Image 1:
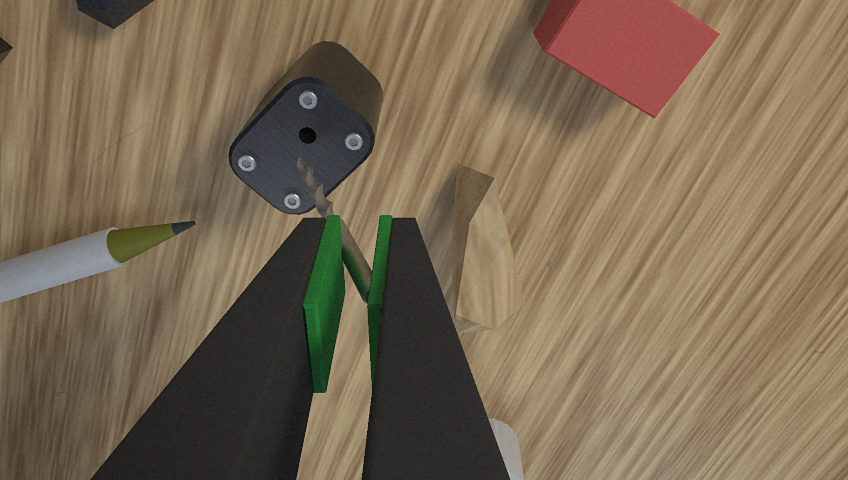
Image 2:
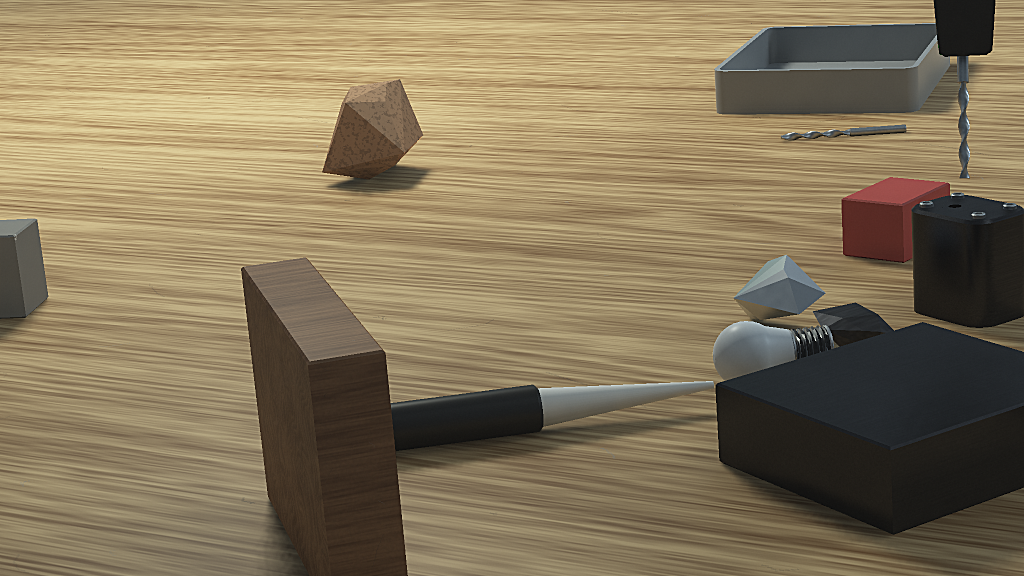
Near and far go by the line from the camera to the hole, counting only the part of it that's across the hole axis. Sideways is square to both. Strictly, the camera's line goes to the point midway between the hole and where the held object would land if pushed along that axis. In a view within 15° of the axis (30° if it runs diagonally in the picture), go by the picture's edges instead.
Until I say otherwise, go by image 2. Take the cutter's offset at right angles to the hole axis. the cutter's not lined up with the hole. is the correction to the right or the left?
to the left
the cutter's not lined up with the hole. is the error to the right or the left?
to the right
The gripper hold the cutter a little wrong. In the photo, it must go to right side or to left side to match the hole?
Left side
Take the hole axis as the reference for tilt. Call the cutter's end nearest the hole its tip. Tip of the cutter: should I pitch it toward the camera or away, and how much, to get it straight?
Away, 21°
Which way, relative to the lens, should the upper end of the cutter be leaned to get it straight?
Toward the lens
